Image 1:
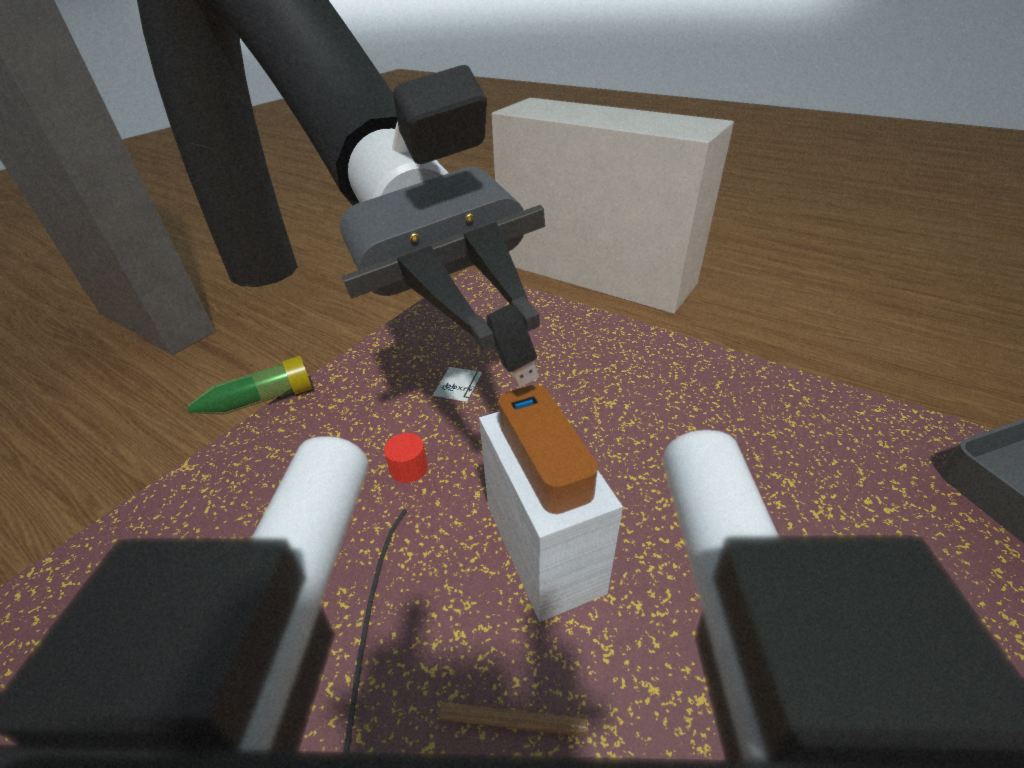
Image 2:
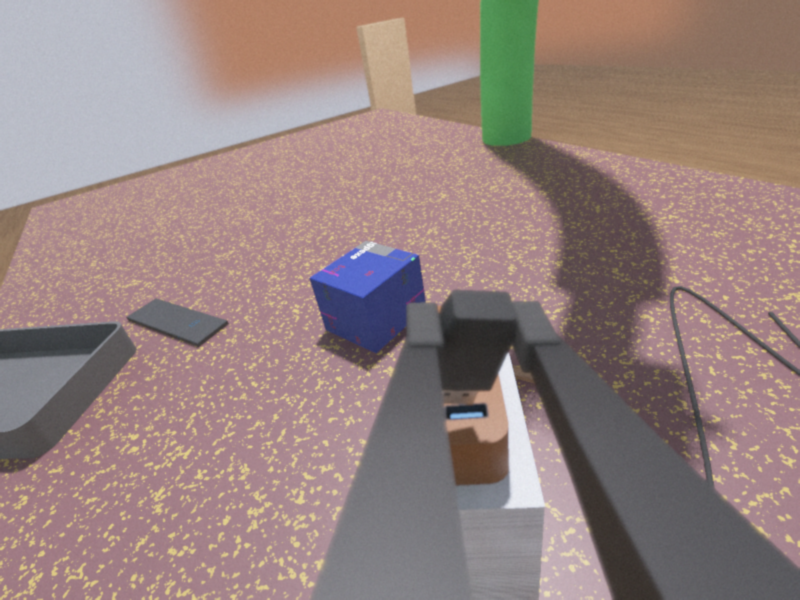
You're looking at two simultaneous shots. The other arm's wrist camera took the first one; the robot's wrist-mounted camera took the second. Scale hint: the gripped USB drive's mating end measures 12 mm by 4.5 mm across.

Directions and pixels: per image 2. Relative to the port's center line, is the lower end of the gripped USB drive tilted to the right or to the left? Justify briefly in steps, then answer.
Lower end at (452, 397)
30 mm back along its center line: (472, 335)
If it were straight, that would be at (442, 315)
The difference has a component of 27.9 px to the right
At about 4.09 px/mm, that's 27.9 / 4.09 = 6.8 mm
Its top leans asin(6.8 / 30) = 13° that way, so its lower end points to the left
Answer: Left
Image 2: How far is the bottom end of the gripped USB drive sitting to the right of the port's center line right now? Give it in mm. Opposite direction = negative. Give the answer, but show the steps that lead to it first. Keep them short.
Lower end at (452, 397), port at (466, 411)
Gap along the axis ≈ 10.9 mm
Pushed straight in, it lands at (455, 421)
Its miss has a component of 12.1 px to the left
Scale that way ≈ 3.27 px/mm
Offset = 12.1 / 3.27 = 3.7 mm
Answer: -3.7
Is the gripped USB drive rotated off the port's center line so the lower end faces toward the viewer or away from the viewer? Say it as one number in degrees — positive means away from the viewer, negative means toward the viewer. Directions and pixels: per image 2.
14
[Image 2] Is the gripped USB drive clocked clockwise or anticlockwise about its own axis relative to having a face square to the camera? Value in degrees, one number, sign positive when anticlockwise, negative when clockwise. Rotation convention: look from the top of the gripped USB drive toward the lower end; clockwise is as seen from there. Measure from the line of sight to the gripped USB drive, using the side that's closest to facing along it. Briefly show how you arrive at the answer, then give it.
Across its lower end, its midline runs from (431, 397) to (472, 397)
Square to the camera, that would run from (432, 390) to (472, 404)
So it's rolled about 22° anticlockwise
Answer: 22
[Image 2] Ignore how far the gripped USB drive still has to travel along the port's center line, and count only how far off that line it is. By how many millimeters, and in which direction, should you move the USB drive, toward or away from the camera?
3.6 mm away from the camera
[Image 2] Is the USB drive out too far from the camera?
No
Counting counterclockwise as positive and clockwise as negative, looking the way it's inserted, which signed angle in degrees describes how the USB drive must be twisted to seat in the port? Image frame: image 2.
-3°
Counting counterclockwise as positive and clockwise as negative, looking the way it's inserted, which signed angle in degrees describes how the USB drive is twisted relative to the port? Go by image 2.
3°
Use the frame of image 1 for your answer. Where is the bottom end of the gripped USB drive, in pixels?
(527, 381)
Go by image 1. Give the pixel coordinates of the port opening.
(524, 402)
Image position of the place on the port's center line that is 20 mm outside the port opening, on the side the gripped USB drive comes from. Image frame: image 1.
(523, 373)
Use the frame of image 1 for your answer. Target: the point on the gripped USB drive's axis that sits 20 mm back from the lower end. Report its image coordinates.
(515, 349)
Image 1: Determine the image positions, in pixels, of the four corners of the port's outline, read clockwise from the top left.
(511, 403), (533, 396), (537, 402), (515, 409)
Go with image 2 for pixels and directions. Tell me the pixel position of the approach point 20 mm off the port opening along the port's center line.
(461, 364)
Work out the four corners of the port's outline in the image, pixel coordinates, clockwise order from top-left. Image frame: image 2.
(445, 406), (485, 403), (488, 416), (445, 419)
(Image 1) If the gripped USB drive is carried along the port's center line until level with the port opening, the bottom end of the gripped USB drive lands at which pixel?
(528, 396)
